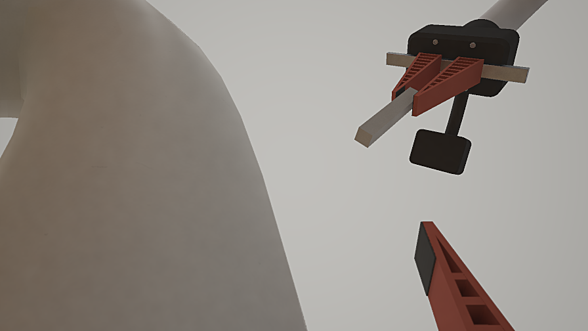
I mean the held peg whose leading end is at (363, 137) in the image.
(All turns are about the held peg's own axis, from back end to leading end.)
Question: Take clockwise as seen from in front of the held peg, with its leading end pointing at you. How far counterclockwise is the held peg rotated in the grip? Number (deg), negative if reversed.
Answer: -19

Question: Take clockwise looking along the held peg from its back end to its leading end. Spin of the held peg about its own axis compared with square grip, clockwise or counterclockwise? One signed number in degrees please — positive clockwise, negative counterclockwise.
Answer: -19
